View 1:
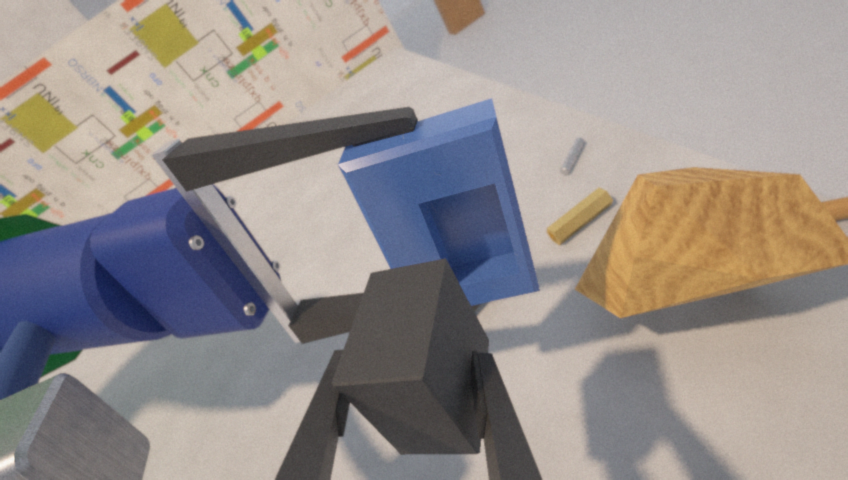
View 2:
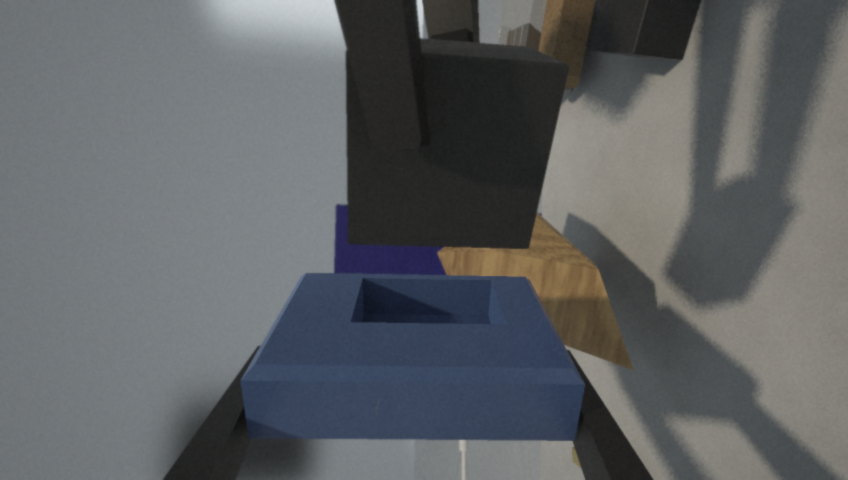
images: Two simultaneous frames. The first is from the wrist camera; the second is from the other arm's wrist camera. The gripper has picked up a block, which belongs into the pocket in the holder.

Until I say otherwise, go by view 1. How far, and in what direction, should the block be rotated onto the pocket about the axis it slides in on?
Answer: 4 degrees clockwise
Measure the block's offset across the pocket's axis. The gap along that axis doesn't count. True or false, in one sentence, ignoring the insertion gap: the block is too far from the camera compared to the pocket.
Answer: True, it is too far from the camera.
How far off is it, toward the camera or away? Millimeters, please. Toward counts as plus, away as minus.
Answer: -3.8 mm
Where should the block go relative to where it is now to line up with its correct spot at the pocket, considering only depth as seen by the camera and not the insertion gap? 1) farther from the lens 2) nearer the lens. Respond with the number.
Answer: 2
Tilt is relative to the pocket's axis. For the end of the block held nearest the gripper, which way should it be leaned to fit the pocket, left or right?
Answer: right
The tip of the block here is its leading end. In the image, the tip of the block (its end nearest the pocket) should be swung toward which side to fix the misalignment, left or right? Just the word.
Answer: left
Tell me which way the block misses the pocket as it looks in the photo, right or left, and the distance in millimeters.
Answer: Left, 11.7 millimeters
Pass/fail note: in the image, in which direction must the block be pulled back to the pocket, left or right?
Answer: Right
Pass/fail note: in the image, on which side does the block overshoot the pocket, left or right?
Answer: Left
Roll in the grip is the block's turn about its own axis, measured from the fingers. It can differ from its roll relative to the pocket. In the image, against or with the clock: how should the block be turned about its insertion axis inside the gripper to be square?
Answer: with the clock
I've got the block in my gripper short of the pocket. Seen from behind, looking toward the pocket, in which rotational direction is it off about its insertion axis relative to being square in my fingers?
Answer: Counter-clockwise
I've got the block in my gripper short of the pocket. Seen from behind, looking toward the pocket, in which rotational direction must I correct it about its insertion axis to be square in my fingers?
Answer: Clockwise
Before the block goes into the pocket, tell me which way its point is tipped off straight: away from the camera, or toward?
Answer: Toward
